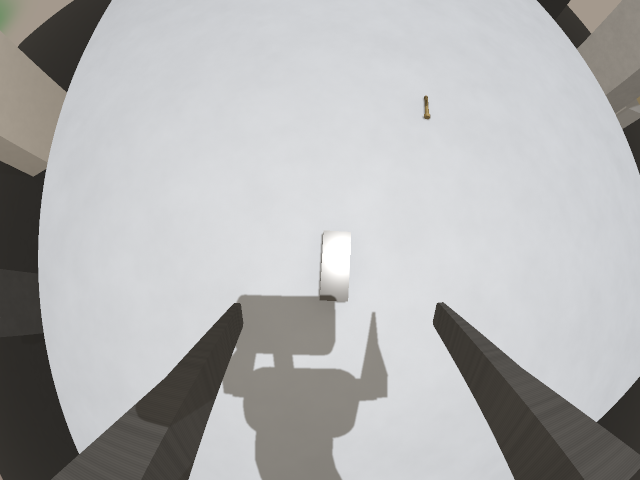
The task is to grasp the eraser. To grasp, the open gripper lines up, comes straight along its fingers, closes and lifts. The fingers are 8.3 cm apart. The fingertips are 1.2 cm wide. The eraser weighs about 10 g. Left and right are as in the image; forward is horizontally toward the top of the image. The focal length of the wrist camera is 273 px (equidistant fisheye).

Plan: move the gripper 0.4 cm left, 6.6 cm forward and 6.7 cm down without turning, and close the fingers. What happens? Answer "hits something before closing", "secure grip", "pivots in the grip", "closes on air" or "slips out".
closes on air

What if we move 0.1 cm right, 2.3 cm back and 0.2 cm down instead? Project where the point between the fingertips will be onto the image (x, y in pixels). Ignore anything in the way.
(342, 366)

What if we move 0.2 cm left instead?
(335, 316)

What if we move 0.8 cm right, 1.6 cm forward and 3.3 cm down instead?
(351, 279)

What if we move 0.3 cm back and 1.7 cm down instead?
(338, 317)
